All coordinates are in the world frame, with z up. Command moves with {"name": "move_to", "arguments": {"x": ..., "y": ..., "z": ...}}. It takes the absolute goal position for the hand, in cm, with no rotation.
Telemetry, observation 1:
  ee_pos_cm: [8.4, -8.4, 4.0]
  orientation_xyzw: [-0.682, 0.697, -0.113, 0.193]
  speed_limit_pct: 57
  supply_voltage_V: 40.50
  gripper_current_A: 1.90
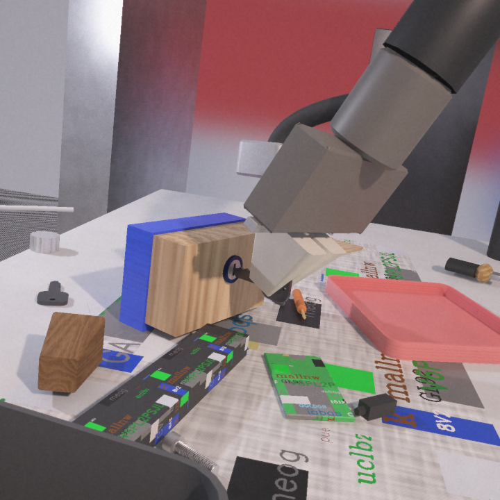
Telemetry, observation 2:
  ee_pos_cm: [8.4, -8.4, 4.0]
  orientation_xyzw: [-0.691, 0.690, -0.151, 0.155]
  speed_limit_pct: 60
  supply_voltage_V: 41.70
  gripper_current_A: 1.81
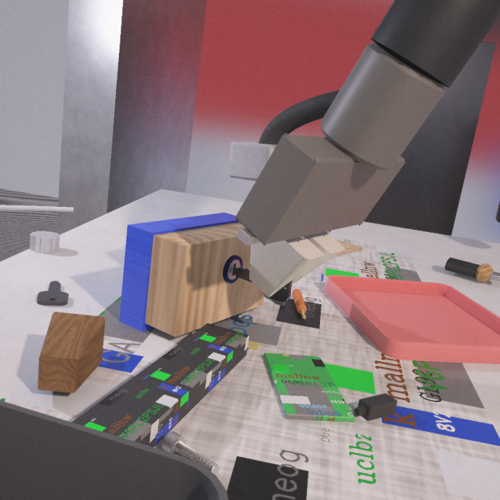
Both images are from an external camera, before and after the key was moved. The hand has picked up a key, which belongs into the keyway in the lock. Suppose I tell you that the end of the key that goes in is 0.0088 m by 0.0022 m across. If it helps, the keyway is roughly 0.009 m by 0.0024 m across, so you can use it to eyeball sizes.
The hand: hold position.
{"name": "move_to", "arguments": {"x": 8.4, "y": -8.4, "z": 4.0}}
